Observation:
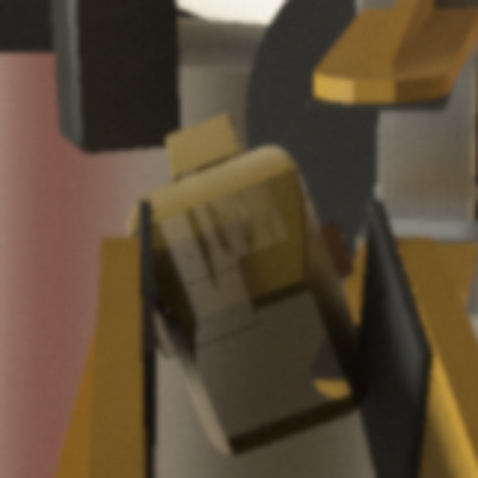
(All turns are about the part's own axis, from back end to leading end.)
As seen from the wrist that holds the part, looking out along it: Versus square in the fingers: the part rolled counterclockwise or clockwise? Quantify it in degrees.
counterclockwise, 22°
